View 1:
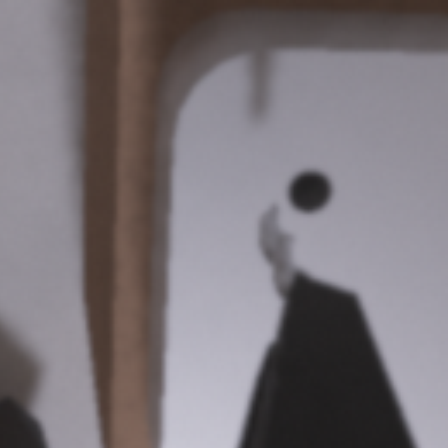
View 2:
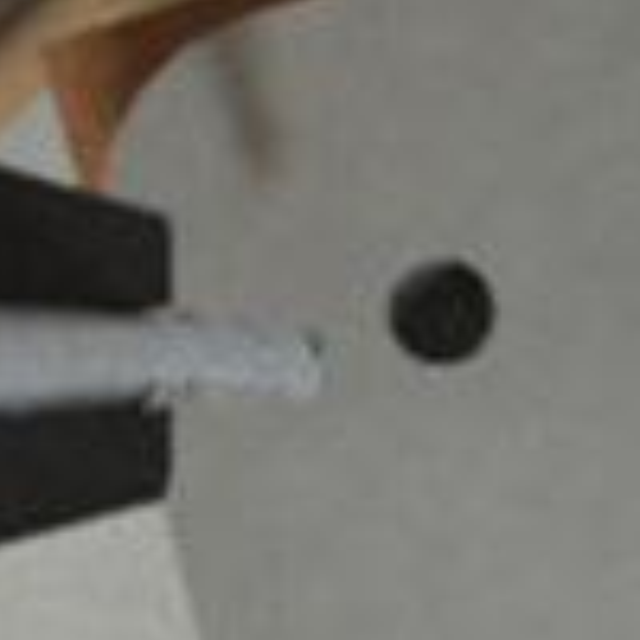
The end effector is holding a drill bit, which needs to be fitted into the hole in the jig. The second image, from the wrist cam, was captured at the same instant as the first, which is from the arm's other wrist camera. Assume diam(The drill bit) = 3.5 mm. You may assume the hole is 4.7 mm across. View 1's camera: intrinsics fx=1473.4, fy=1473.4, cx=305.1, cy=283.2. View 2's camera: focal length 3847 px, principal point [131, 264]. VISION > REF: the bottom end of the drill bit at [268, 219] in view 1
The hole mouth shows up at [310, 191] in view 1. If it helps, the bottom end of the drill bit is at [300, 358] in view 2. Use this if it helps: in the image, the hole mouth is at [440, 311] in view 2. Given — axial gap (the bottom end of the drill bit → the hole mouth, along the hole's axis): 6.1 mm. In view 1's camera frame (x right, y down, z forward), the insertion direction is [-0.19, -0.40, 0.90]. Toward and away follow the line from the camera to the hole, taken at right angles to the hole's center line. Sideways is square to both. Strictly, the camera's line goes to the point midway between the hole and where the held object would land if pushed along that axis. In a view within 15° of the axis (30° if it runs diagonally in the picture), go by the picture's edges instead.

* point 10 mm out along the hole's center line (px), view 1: [329, 227]
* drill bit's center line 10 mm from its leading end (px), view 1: [284, 258]
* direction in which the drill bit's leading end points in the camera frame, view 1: [-0.17, -0.39, 0.91]
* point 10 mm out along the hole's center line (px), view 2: [400, 308]
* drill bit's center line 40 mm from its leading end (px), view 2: [21, 356]
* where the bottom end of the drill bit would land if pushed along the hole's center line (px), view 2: [328, 358]
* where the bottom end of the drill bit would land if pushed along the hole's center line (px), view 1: [258, 197]
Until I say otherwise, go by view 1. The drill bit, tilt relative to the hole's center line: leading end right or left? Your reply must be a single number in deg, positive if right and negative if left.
1
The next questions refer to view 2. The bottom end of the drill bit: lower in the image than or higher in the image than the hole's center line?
lower
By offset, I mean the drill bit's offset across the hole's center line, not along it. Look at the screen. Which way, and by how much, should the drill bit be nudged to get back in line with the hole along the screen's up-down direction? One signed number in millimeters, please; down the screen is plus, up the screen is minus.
-2 mm
